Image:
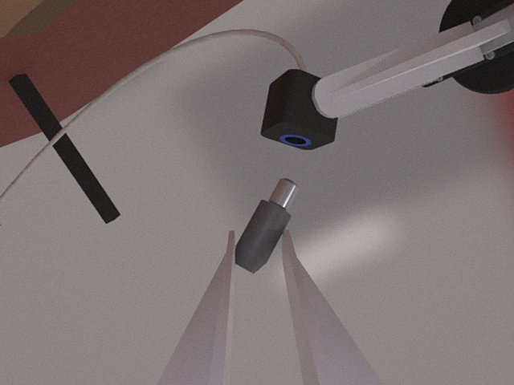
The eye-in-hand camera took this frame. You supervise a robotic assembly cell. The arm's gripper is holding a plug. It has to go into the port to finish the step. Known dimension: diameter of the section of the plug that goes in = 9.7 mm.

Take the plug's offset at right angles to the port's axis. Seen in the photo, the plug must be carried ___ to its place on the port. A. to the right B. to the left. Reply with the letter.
B
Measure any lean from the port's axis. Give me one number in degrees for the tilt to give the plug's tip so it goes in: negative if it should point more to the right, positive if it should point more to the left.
+18°
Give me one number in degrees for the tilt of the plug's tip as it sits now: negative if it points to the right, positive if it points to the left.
-18°
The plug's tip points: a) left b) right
b
